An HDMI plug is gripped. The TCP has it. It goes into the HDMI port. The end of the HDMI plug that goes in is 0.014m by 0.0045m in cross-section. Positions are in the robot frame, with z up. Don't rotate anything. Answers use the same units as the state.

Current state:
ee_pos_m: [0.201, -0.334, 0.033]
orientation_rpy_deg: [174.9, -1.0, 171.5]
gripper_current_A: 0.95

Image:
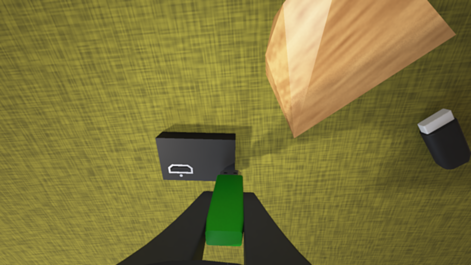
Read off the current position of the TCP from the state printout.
[0.201, -0.334, 0.033]
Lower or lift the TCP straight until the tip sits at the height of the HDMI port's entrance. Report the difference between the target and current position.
[0.000, 0.000, -0.002]
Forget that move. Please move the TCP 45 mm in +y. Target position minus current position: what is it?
[0.000, 0.045, 0.000]
